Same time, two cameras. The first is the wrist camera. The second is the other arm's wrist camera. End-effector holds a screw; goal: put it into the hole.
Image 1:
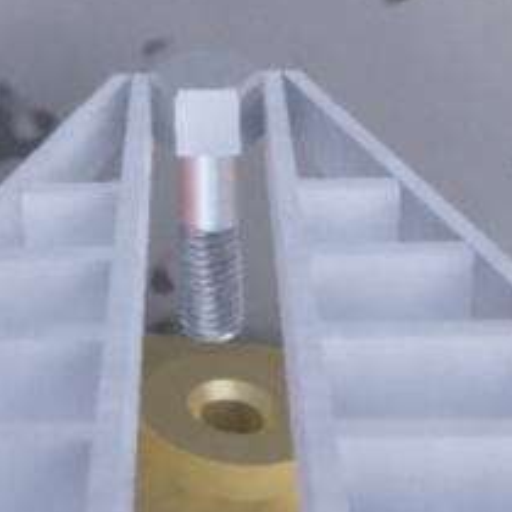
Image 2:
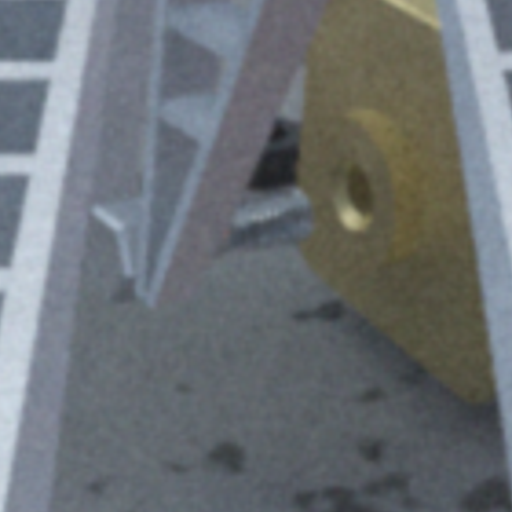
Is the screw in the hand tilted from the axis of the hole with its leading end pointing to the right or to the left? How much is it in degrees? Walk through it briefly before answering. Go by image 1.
Leading end at (211, 324)
20 mm back along its center line: (207, 136)
If it were straight, that would be at (236, 130)
The difference has a component of 26.8 px to the left
At about 11.18 px/mm, that's 26.8 / 11.18 = 2.4 mm
Its back end leans asin(2.4 / 20) = 7° that way, so its leading end points to the right
Answer: 7° right
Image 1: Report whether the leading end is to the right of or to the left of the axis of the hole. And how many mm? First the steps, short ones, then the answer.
Leading end at (211, 324), hole at (233, 406)
Gap along the axis ≈ 9.0 mm
Pushed straight in, it lands at (201, 406)
Its miss has a component of 31.4 px to the left
Scale that way ≈ 10.37 px/mm
Offset = 31.4 / 10.37 = 3.0 mm
Answer: 3.0 mm left
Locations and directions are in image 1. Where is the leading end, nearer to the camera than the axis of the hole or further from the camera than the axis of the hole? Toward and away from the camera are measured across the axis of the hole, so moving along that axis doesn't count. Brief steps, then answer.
Image 1: leading end at (211, 324), hole at (233, 406)
Image 2: leading end at (299, 214), hole at (351, 193)
Let g be the gap along the axis, d the offset away from image 1's camera, and s the offset to the right in image 1
s ≈ -3.0 mm
In image 1 it looks 7.1 mm out along the axis: 0.84 g + 0.55 d + 0.01 s = 7.1
In image 2 it looks 1.1 mm across the axis (down is positive): 0.81 d - 0.59 s = 1.1
Solving: g = 9.0 mm, d = -0.8 mm
Answer: nearer
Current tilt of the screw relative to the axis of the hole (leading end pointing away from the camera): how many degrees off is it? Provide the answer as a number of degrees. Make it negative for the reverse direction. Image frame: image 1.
+5
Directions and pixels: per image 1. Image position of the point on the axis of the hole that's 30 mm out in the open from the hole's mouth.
(271, 120)
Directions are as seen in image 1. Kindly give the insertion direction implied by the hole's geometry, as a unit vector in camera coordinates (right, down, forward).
[-0.09, 0.95, 0.31]
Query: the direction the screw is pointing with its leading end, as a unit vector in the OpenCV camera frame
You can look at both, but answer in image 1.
[0.04, 0.92, 0.38]
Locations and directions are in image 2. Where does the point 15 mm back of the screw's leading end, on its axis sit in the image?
(190, 237)
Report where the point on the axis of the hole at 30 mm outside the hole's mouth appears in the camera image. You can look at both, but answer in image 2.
(119, 242)
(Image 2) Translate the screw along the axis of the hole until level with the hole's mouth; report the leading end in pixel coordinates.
(366, 199)
